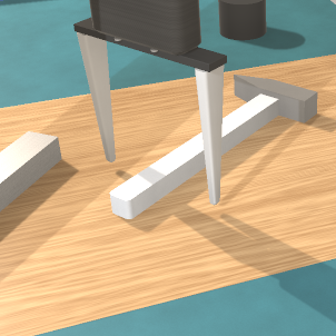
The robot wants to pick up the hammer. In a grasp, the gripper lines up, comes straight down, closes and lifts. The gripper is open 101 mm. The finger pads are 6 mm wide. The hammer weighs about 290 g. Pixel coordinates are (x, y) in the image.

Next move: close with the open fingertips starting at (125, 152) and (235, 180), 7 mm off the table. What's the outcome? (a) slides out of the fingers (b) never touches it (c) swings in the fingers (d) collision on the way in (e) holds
c
